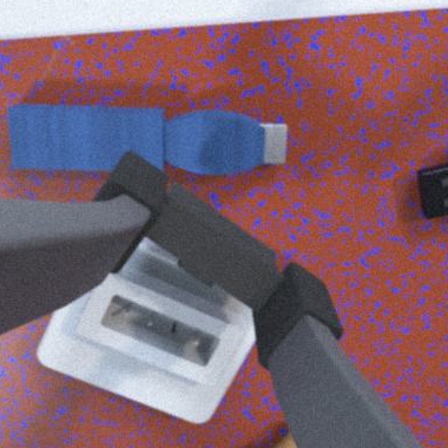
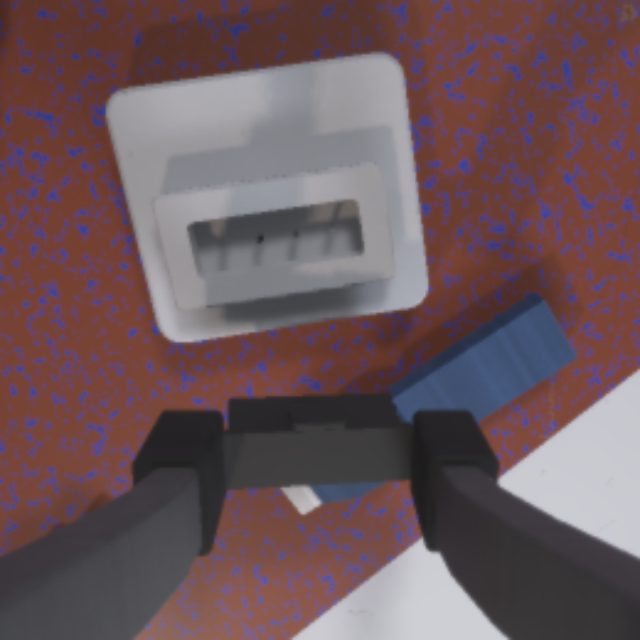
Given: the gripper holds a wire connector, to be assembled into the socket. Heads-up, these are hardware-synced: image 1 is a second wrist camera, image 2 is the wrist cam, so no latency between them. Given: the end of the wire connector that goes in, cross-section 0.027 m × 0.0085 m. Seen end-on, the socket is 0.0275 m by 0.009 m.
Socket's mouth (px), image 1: (161, 331)
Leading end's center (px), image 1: (215, 232)
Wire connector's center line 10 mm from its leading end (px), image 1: (212, 244)
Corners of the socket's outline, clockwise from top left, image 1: (114, 293), (221, 338), (205, 368), (99, 324)
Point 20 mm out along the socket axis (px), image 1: (153, 377)
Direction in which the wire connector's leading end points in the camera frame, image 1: [-0.03, -0.28, 0.96]
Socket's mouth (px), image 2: (277, 239)
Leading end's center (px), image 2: (309, 418)
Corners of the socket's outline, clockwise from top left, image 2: (185, 223), (357, 197), (365, 254), (198, 280)
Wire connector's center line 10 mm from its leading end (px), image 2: (315, 441)
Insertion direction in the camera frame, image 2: [-0.09, -0.37, 0.92]
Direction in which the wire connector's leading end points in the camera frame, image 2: [-0.19, -0.41, 0.89]
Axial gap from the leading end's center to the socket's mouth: 0.43 cm
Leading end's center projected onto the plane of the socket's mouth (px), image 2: (309, 410)
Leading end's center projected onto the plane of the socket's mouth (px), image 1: (215, 226)
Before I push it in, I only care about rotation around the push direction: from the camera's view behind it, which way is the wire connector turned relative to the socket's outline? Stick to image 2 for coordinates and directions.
Clockwise
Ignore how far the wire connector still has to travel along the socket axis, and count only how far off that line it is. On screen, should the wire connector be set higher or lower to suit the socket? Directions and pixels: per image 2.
higher
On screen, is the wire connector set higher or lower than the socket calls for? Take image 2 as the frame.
lower
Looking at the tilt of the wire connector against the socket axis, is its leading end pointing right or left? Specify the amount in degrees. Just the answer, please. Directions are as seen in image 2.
5 deg left
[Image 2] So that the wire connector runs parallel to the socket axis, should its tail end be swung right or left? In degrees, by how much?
5 deg left
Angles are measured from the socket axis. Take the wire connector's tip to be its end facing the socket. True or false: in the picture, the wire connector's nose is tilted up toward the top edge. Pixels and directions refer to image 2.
True
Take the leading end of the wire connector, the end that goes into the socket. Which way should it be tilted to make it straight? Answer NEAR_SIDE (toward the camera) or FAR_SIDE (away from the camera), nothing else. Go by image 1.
NEAR_SIDE
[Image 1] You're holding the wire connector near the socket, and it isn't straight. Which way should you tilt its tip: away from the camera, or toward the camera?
toward
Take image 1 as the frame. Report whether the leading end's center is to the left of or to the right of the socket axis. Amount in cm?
0.98 cm right
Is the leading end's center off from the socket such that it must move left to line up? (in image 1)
Yes
